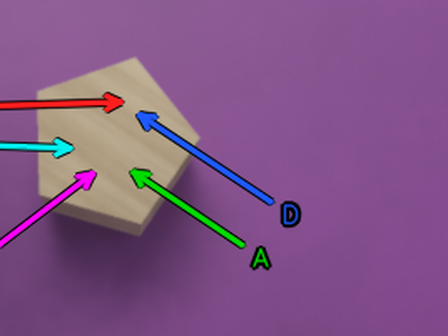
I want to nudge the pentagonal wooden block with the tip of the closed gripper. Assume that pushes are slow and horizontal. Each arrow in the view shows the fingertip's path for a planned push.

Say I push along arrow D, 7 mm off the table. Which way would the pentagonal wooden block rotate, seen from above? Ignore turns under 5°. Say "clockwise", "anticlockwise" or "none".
anticlockwise

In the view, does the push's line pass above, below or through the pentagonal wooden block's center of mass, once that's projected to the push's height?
Above it

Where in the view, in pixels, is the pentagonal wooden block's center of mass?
[111, 151]

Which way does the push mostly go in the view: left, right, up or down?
left
